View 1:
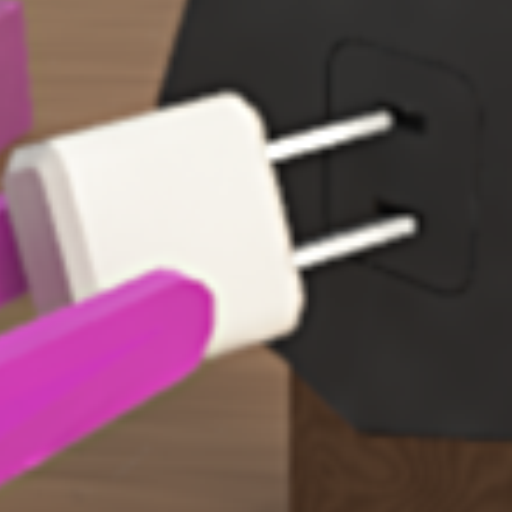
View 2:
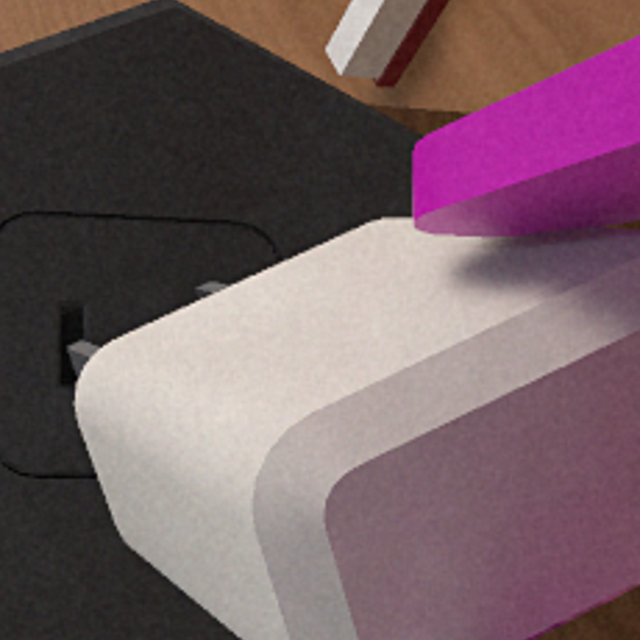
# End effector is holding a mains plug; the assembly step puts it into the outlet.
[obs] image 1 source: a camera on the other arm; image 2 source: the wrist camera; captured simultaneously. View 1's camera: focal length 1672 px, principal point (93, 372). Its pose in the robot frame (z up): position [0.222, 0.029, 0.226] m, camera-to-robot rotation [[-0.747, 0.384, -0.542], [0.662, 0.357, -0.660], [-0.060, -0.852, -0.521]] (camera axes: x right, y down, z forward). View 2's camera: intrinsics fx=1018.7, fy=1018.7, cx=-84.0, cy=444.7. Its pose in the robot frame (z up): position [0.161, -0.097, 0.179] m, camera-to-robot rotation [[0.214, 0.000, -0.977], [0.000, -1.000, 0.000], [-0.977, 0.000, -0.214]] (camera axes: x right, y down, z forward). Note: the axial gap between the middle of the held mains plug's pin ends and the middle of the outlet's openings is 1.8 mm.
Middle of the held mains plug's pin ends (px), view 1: (388, 173)
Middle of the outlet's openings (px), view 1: (398, 168)
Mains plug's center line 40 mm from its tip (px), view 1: (93, 259)
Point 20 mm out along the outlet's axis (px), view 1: (285, 224)
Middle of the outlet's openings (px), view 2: (139, 346)
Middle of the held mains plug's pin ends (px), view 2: (148, 346)
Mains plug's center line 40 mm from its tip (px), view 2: (475, 462)
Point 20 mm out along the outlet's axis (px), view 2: (259, 320)
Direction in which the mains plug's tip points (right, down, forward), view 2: [-0.21, -0.24, 0.95]
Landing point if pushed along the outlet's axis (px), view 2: (139, 348)
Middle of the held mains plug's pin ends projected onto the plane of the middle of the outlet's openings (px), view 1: (397, 168)

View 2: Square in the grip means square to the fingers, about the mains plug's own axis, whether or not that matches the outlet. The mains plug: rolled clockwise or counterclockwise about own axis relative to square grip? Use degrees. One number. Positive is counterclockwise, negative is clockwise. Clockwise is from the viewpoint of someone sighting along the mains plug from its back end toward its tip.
25

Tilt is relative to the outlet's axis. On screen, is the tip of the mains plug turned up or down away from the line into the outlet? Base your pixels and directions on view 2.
up

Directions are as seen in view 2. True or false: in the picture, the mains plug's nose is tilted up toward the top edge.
True

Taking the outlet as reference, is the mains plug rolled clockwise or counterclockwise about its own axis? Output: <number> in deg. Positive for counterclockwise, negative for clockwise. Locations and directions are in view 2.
25

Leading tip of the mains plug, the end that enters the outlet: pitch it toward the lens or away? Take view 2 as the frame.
Toward the lens

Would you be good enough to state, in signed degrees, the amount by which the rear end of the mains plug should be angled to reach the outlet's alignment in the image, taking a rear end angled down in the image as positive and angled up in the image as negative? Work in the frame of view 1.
+8°

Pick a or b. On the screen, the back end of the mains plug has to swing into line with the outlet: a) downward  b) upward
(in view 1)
a
